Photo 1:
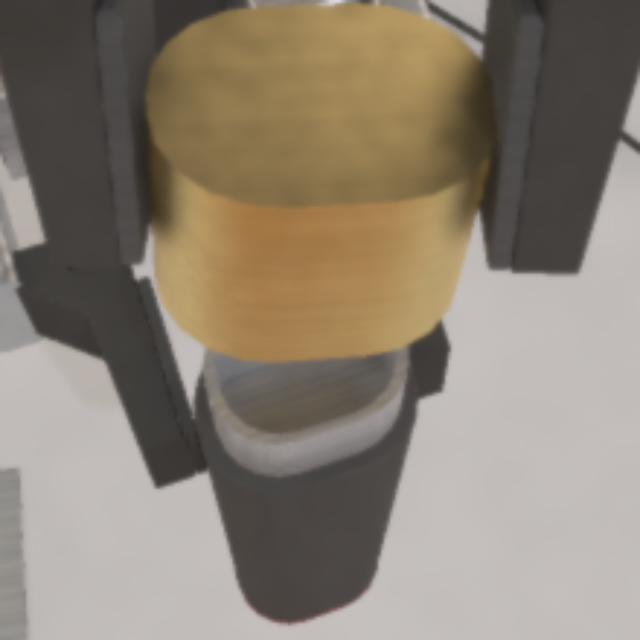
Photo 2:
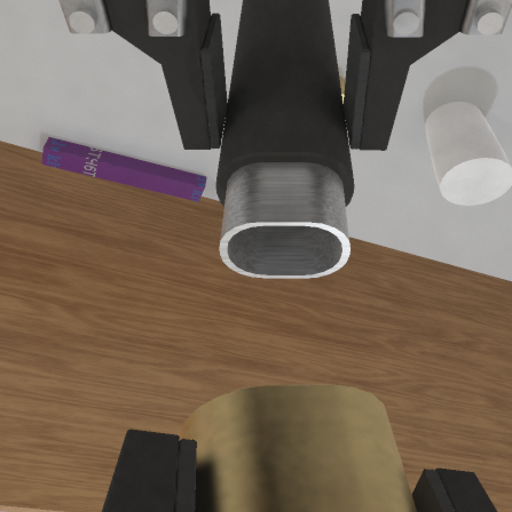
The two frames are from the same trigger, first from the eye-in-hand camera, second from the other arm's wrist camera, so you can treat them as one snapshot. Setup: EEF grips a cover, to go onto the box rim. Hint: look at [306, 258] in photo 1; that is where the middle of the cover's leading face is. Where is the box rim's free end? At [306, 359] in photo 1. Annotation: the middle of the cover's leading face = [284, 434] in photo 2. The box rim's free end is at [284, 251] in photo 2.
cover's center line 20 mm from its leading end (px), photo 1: [321, 120]
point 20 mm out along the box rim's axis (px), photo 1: [306, 295]
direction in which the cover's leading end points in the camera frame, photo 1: [-0.07, 0.65, 0.75]
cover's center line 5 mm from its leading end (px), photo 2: [289, 474]
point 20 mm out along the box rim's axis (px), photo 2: [284, 361]
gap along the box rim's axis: 29.9 mm
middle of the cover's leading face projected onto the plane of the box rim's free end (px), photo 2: [284, 252]
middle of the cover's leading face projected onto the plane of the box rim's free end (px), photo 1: [306, 360]
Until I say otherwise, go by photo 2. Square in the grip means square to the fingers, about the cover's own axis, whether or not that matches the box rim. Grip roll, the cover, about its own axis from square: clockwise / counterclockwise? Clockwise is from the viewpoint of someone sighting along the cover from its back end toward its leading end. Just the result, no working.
counterclockwise
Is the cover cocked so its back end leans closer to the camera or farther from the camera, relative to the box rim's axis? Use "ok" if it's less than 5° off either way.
closer
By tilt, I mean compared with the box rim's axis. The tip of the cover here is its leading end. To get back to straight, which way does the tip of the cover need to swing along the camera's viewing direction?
Toward the camera
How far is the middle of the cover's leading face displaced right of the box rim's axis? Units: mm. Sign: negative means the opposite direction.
0.0
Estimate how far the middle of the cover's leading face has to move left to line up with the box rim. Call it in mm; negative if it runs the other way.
0.0
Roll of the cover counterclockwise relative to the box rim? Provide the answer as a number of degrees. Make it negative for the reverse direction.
-12
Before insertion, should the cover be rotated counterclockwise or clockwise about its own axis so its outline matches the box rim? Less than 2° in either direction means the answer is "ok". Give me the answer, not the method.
counterclockwise
